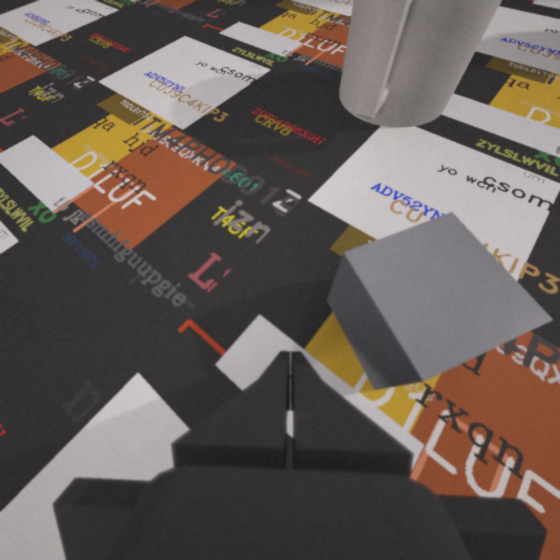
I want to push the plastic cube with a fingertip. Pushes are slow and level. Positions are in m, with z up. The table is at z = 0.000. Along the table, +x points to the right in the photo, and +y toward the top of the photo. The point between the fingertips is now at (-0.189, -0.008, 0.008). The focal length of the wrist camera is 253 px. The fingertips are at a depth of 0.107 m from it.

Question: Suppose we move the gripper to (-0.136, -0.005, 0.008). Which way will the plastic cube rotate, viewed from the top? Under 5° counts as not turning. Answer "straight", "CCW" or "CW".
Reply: CCW
